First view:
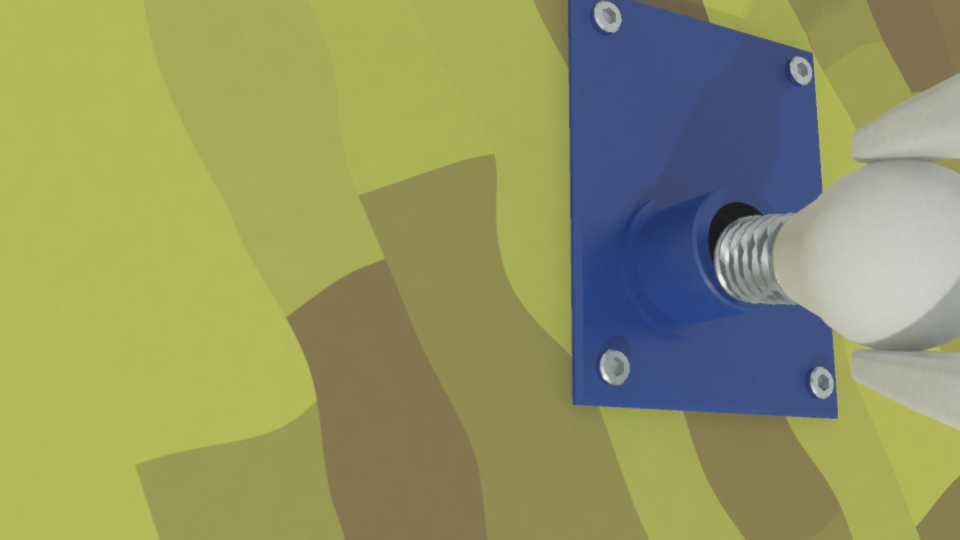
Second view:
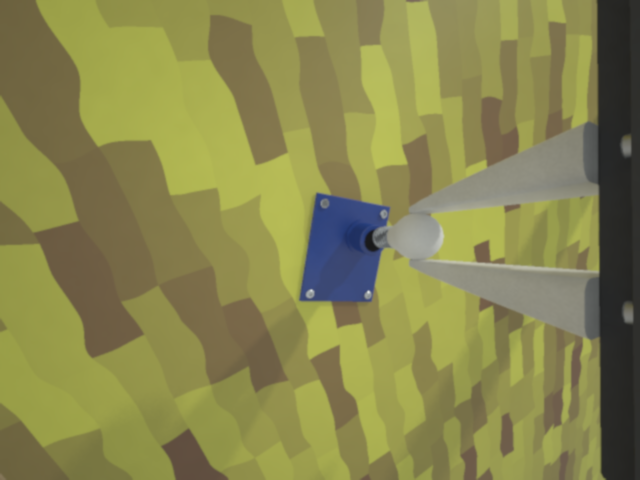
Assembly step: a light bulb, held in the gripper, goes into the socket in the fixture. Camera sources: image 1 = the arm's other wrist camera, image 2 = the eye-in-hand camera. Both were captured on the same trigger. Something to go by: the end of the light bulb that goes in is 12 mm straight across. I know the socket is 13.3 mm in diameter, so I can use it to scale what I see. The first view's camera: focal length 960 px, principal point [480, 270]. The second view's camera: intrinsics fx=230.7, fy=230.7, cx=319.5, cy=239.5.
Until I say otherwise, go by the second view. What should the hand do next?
Tilt the light bulb's back end 11° toward the bottom of the picture, pivoting on its leading end. Move the light bulb 3 mm toward the bottom of the picture and 2 mm to the near side. Then push it straight in.
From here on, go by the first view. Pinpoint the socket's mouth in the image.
[744, 247]
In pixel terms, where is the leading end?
[746, 259]
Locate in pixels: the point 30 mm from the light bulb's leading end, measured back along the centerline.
[931, 254]
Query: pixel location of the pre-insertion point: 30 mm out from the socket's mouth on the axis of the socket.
[930, 193]
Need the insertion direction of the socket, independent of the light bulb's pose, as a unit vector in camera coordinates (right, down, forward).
[-0.47, 0.18, 0.86]
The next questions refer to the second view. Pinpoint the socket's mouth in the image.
[374, 240]
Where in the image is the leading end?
[380, 237]
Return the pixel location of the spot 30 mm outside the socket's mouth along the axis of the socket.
[411, 251]
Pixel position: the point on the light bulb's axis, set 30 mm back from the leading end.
[424, 236]
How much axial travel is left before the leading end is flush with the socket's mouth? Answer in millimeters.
3 mm
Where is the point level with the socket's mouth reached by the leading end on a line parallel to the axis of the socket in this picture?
[378, 236]
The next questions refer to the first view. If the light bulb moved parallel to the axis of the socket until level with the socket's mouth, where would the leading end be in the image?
[733, 263]
